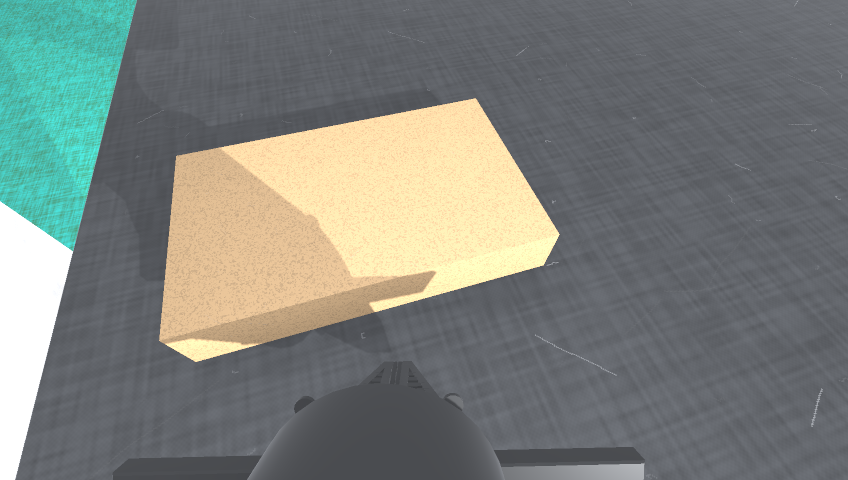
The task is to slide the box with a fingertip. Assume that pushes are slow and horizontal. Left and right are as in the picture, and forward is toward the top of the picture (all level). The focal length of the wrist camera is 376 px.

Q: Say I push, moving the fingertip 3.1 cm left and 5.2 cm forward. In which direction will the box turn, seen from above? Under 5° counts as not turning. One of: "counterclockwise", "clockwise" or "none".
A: clockwise
